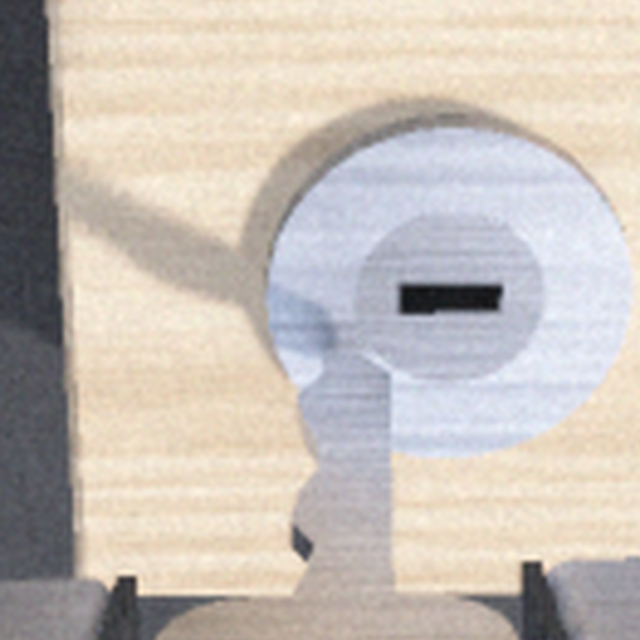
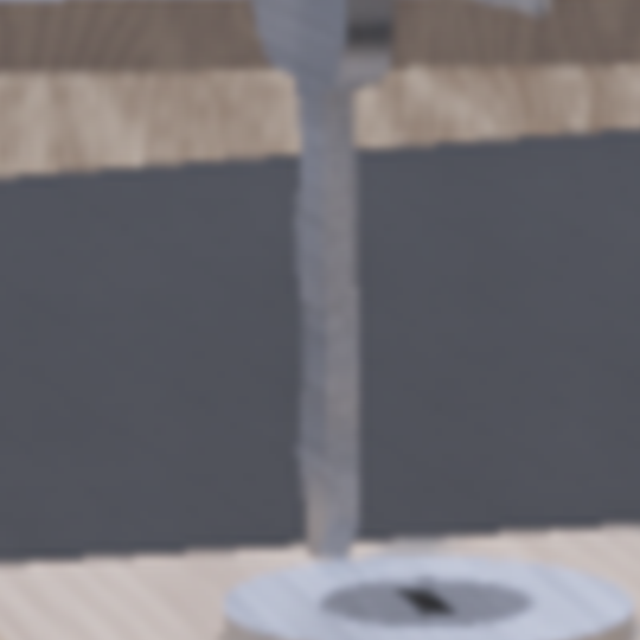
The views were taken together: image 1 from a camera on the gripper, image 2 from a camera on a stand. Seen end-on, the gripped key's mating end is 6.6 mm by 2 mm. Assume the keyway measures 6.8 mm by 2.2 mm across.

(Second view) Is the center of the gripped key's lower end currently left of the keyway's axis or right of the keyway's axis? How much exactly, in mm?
Left, 6 mm

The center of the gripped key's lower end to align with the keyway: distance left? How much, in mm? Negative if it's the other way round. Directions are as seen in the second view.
-6

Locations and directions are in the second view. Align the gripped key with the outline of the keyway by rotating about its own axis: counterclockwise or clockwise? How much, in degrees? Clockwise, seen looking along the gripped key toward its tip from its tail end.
Clockwise, 2°

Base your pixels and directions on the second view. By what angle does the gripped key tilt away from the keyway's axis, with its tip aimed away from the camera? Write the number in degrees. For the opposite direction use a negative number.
-1

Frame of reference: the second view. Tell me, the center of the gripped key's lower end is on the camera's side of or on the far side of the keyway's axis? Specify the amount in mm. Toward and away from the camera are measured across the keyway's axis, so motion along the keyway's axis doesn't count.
Far side, 6 mm

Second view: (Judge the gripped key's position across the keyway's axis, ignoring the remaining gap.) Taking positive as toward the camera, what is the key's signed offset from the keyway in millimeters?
-6 mm
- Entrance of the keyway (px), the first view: [450, 298]
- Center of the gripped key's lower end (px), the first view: [339, 364]
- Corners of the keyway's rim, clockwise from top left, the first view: [398, 283], [502, 283], [501, 313], [398, 313]
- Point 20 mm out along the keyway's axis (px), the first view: [469, 451]
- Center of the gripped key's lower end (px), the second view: [328, 557]
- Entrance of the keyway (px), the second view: [427, 602]
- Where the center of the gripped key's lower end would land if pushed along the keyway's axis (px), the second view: [328, 579]
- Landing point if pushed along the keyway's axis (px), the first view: [339, 354]

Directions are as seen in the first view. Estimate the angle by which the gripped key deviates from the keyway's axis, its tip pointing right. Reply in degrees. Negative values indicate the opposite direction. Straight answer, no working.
+2

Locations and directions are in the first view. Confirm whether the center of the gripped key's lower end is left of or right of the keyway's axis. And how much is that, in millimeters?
Left, 8 mm
